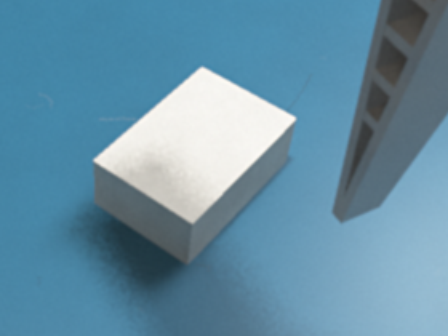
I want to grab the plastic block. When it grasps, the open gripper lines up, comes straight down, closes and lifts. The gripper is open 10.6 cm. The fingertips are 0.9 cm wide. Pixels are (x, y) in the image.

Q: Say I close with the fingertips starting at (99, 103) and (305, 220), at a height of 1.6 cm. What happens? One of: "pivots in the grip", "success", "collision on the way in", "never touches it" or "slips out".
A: success
